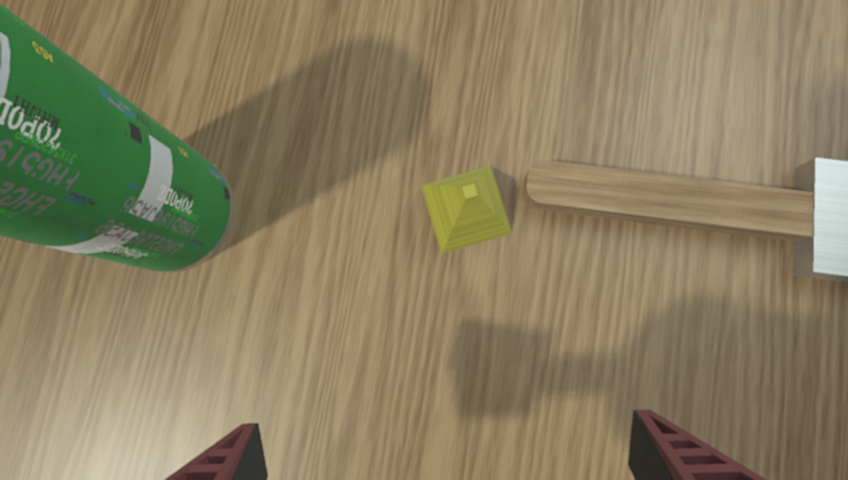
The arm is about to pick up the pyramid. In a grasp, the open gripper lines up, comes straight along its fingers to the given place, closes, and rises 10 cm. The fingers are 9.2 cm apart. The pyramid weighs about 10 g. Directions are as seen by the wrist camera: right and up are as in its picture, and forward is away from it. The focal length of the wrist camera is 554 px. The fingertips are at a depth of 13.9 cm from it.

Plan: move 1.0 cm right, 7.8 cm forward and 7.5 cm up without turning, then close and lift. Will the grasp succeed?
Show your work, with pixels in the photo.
Open fingertips: [346, 184] and [581, 173]
Their height above the table: 2.1 cm
Way in: clear.
The fingers overlap it by 1.3 cm from their tips.
Width at the pads: 1.6 cm
Once gripped, the pads press on it about 30° from head-on.
Weight: about 10 g
Center of mass: [467, 204]
The pads can hold that.
Answer: Yes
